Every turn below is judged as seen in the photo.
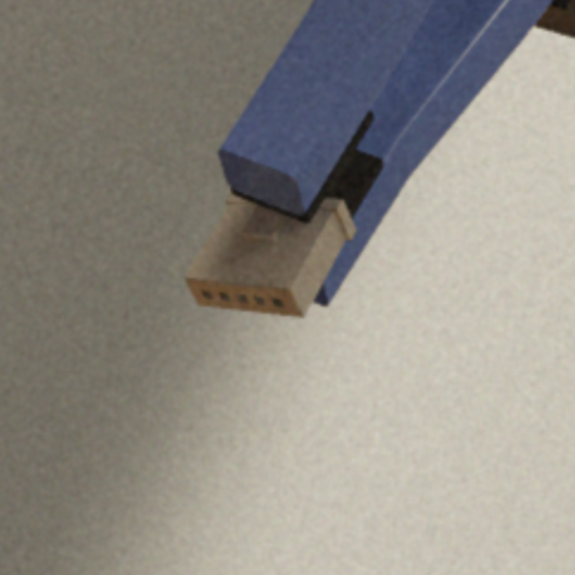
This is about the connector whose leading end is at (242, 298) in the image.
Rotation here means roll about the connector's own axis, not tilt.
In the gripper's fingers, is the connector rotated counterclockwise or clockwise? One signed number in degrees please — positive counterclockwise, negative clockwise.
+15
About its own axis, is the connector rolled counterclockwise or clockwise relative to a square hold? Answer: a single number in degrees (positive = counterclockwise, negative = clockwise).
+15
